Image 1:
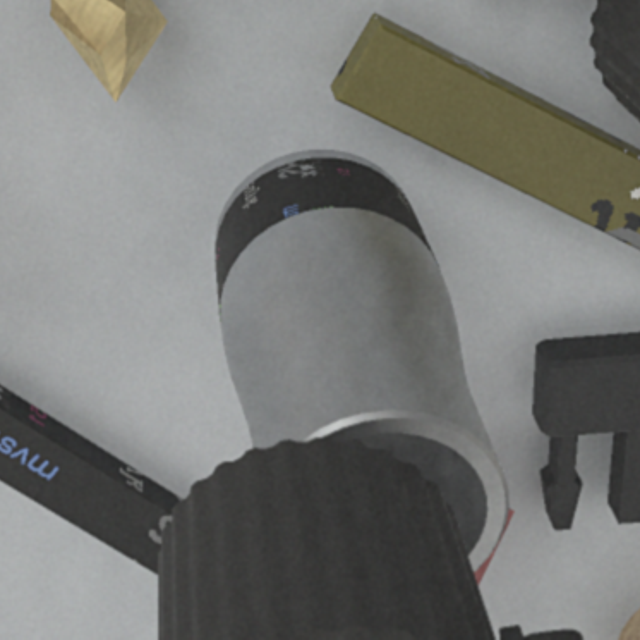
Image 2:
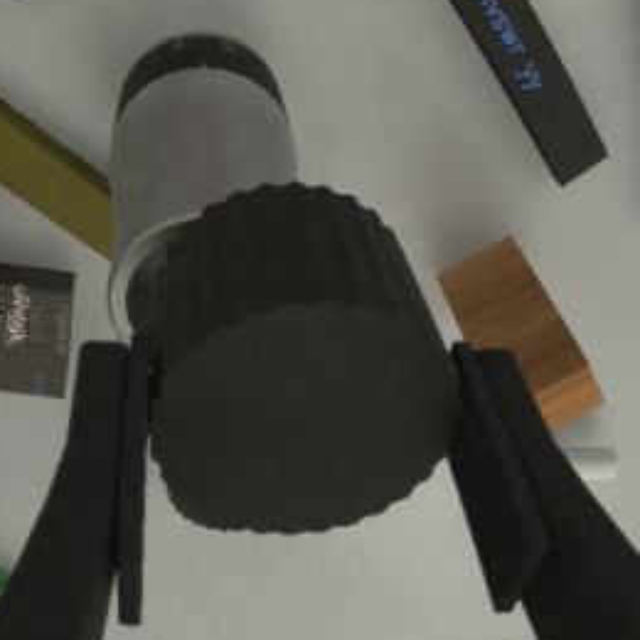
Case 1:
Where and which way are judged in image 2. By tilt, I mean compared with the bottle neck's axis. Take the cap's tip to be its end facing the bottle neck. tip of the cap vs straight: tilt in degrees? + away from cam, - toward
+2°
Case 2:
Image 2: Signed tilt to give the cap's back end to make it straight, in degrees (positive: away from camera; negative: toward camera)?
+2°
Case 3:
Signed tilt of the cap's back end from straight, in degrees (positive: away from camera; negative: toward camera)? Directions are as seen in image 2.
-2°
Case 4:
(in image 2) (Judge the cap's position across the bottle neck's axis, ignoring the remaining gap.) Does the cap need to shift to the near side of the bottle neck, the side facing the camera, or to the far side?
far
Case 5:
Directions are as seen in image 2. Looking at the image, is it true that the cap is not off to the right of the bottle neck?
No
